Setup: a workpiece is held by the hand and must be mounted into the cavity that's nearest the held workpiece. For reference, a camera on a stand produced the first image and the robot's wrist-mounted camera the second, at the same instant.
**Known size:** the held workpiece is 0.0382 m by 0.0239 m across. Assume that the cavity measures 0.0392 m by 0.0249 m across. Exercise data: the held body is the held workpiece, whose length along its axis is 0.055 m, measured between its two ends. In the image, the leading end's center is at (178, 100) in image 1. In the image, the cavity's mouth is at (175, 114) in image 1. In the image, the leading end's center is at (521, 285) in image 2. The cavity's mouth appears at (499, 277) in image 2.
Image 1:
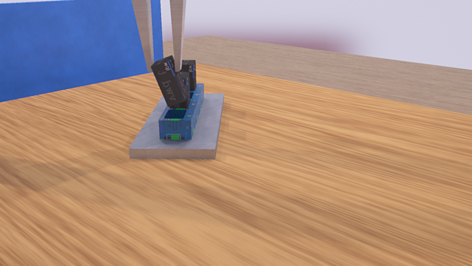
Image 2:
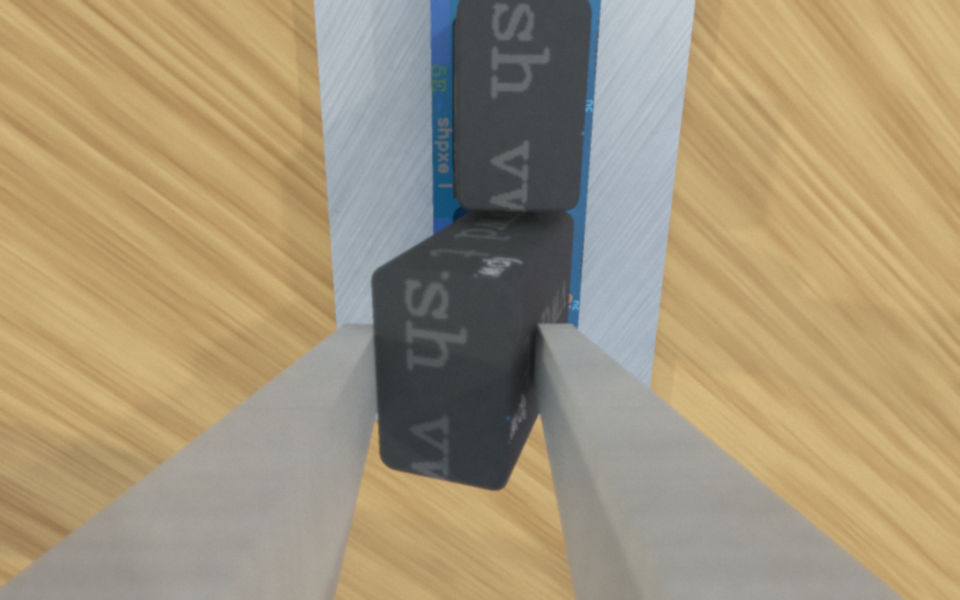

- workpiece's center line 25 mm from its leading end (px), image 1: (170, 82)
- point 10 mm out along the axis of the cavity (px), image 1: (175, 106)
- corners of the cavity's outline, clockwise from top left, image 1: (168, 109), (187, 109), (183, 118), (163, 118)
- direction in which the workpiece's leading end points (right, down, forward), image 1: [0.35, 0.88, 0.31]
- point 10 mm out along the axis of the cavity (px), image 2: (502, 289)
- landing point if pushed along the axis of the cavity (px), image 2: (514, 265)
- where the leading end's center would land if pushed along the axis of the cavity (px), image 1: (179, 113)
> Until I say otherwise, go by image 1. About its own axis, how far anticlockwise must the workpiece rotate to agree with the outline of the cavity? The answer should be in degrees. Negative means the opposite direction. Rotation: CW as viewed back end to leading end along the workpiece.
0
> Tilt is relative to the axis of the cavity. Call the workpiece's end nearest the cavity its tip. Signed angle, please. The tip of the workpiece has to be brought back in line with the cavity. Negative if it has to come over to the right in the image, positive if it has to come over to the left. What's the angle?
20°
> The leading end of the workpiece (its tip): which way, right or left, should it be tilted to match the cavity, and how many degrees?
Left, 20°
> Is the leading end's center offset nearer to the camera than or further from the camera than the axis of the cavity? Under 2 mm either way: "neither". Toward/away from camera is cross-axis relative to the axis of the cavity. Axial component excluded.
further
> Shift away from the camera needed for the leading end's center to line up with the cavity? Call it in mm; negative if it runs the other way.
-3
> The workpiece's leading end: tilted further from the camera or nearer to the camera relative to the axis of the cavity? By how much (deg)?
3 degrees nearer
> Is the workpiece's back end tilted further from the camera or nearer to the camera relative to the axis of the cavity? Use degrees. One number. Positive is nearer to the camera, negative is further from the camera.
-3
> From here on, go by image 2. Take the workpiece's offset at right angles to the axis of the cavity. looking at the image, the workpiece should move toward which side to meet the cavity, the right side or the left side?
the left side
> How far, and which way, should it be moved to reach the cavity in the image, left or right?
5 mm left
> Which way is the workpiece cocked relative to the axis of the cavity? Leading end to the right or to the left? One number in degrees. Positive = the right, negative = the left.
19
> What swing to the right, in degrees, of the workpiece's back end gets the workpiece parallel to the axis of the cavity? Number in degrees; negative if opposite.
19
